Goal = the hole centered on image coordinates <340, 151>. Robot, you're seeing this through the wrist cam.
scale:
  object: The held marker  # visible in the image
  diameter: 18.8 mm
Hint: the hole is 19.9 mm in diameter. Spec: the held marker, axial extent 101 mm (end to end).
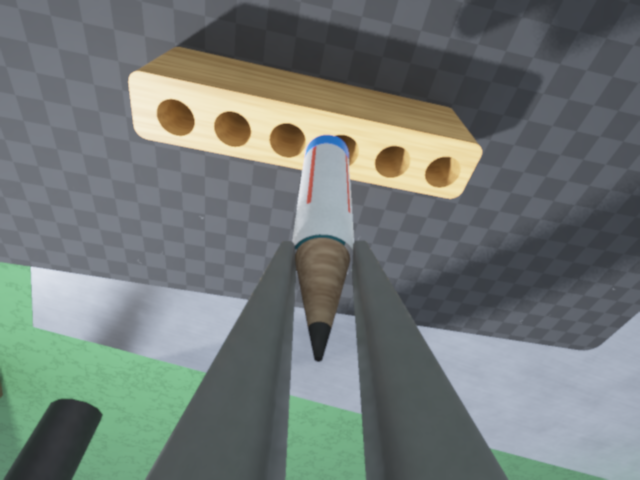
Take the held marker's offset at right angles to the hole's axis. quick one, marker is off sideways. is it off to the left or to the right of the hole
to the left
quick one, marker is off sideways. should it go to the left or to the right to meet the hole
to the right
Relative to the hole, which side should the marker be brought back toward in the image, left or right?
Right
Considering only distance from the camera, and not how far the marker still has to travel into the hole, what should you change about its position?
Move it farther from the camera
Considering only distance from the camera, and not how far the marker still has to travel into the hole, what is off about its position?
It is too close to the camera
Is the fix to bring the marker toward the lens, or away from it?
Away from the lens, 17 mm.
